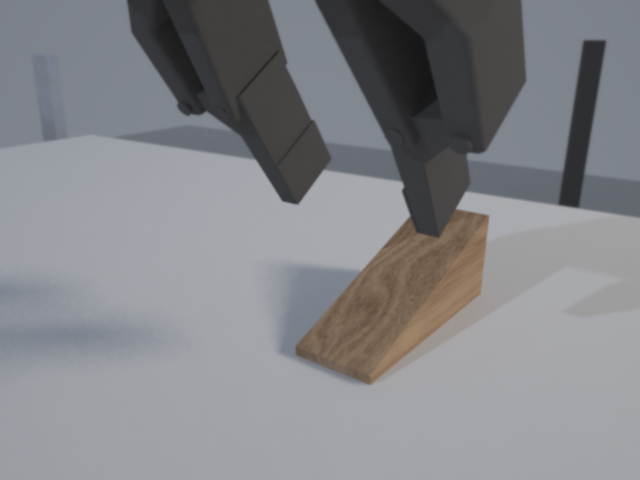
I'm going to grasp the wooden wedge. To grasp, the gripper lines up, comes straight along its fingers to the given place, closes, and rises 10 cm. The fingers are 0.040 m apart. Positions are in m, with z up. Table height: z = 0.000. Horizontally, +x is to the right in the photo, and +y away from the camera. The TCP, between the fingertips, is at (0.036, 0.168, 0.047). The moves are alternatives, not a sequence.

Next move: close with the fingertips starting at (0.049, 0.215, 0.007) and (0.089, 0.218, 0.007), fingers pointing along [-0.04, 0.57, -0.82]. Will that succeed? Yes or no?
No

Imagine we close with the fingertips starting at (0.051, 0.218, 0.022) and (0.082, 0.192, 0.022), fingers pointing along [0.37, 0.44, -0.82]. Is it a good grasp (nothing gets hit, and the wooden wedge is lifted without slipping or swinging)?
Yes.

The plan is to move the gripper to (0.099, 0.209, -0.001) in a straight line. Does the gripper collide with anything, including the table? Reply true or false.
true
